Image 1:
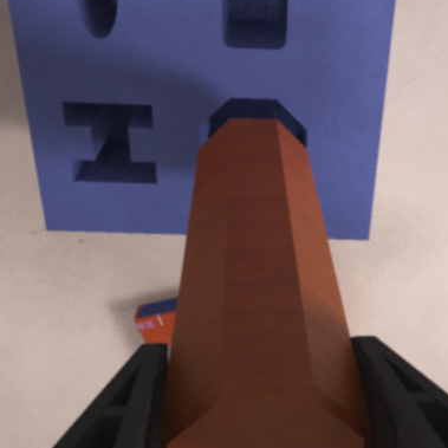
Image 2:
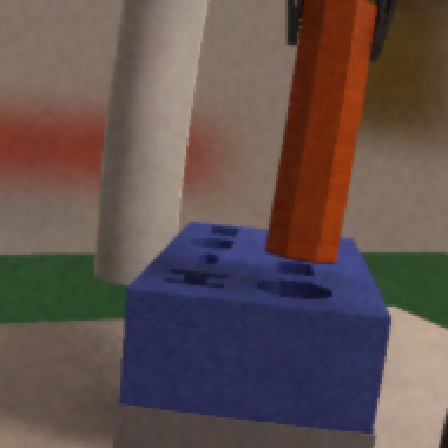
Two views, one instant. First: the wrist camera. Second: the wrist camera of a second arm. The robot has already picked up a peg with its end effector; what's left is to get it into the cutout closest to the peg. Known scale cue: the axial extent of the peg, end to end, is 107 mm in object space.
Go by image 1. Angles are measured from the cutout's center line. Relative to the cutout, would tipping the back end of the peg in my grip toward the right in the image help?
No
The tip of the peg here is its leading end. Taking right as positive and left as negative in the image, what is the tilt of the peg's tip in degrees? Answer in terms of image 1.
-3.3°
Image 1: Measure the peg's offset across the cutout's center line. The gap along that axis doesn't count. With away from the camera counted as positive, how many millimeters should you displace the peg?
0.8 mm
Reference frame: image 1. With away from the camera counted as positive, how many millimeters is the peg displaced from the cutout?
-0.8 mm
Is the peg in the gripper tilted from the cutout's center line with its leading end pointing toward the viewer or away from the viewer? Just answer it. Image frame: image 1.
Away
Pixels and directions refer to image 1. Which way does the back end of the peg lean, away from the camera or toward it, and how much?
Toward the camera, 3.5 degrees.
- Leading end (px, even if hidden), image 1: (252, 167)
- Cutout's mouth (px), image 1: (253, 149)
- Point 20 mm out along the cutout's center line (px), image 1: (249, 180)
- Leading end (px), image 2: (299, 257)
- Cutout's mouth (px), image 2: (294, 289)
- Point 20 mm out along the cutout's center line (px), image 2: (300, 241)
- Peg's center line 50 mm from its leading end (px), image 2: (319, 137)
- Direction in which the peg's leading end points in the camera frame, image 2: [-0.15, 0.97, 0.18]
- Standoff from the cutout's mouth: 13.6 mm
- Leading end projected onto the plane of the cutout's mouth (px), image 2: (296, 288)
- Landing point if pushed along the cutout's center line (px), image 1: (254, 146)
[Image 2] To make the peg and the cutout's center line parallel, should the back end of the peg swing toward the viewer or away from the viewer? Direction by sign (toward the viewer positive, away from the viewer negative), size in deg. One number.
3.3
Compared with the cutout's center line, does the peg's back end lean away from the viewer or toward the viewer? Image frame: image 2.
Away
